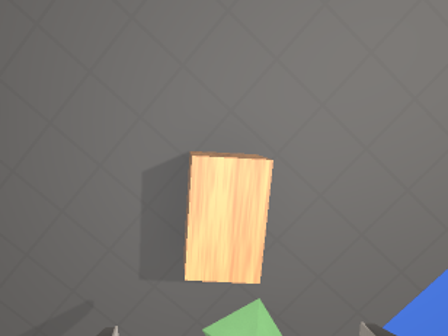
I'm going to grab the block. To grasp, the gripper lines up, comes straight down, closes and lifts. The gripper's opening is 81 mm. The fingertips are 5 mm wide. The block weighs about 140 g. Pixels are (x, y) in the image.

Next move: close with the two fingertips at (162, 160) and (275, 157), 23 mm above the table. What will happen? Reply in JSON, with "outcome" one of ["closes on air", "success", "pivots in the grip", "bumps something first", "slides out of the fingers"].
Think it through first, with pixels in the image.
Way in: clear.
The fingers overlap it by 33 mm from their tips.
Width at the pads: 51 mm
Once gripped, the pads press on it head-on.
Weight: about 140 g
Center of mass: (222, 213), 41 mm horizontally from the middle of where it's gripped
The pads can hold that.
Answer: {"outcome": "success"}
